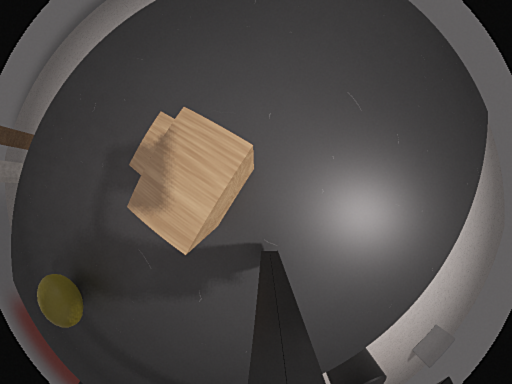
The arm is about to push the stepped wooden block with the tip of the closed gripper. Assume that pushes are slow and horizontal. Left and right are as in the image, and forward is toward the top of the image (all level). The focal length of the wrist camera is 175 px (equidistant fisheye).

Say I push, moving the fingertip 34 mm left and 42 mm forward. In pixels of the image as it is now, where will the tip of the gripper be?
[217, 198]

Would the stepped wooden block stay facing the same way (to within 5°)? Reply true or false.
true

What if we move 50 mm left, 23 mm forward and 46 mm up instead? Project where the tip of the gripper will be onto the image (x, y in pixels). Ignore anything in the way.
[161, 243]

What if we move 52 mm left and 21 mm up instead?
[183, 268]

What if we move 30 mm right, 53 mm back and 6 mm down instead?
[302, 310]
